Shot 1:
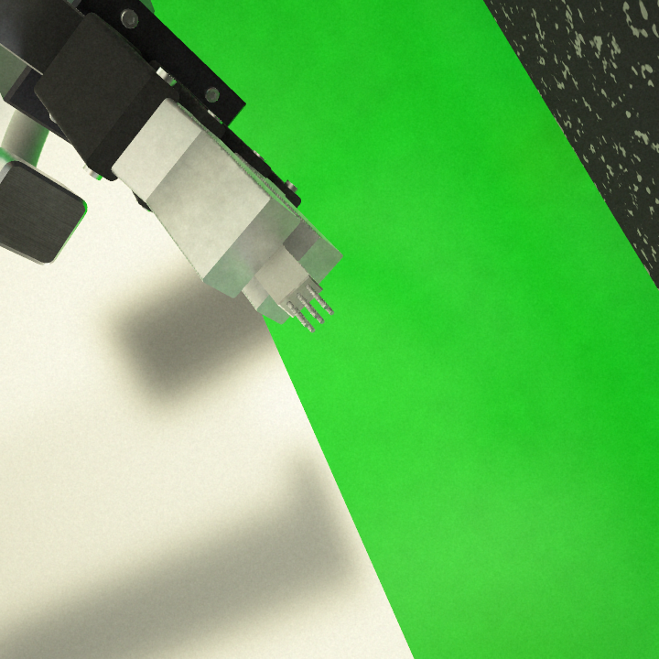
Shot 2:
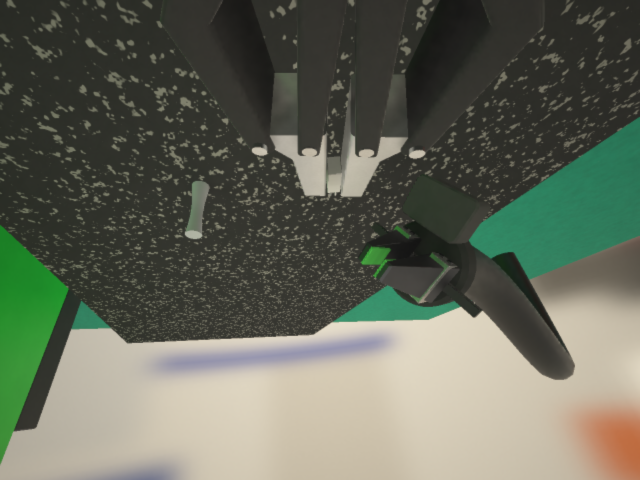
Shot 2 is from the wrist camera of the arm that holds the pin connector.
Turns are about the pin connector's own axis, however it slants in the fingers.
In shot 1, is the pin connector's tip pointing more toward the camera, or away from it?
Toward
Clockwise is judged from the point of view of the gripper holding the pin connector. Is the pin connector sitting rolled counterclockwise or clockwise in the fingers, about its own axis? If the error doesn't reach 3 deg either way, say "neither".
Counterclockwise
